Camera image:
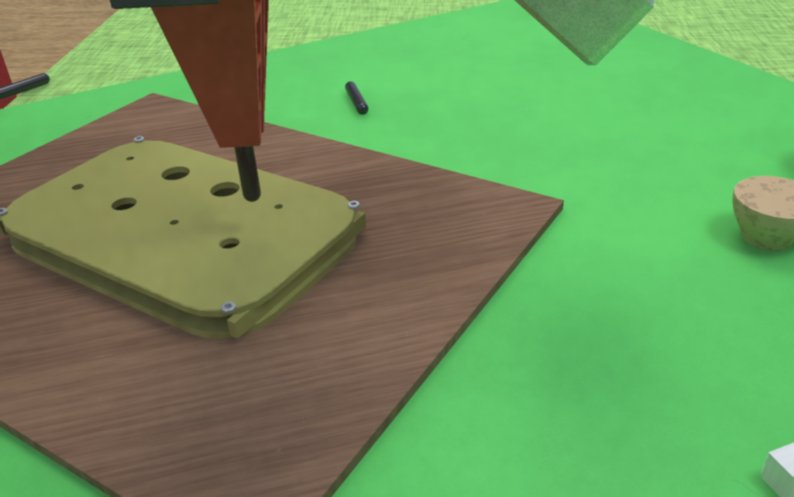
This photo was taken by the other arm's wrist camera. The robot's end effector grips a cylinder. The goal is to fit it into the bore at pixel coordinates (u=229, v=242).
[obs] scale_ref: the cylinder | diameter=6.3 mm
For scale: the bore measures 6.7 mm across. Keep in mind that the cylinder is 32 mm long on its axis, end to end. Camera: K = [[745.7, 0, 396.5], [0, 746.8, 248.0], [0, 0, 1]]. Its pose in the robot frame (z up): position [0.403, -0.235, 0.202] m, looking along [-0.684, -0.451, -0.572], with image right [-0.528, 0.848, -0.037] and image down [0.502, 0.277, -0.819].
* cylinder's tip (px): [253, 200]
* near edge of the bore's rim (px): [230, 247]
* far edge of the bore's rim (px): [228, 237]
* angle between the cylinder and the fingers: 0°
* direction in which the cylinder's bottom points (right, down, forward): [0.04, 0.82, 0.57]
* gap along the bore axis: 12.7 mm
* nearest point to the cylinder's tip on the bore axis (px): [223, 211]
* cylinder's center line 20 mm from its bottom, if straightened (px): [244, 148]
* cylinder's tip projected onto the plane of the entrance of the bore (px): [258, 231]
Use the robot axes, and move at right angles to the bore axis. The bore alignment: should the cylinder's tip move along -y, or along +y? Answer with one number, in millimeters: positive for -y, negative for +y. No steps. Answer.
+4.4
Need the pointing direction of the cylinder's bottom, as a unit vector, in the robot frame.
[0.00, 0.00, -1.00]
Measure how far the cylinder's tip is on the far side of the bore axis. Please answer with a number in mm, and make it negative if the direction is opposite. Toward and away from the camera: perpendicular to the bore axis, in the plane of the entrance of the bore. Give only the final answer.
+3.7
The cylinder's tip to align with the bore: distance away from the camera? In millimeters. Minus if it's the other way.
-3.7
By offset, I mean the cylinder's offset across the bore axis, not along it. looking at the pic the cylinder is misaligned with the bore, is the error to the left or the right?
to the right
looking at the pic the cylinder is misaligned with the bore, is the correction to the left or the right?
to the left
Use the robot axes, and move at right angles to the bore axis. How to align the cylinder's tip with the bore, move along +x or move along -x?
+x
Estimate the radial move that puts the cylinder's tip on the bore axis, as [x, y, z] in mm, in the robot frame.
[10.2, -4.4, 0.0]
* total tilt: 0°
